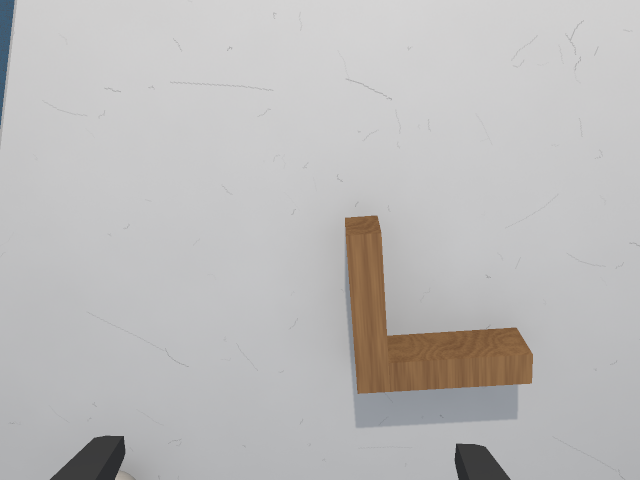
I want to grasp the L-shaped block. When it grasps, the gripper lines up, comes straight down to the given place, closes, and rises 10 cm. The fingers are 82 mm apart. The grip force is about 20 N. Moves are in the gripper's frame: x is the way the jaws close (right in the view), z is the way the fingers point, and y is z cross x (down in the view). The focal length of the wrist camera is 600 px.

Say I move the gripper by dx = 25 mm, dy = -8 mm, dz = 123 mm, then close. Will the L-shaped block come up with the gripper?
Yes
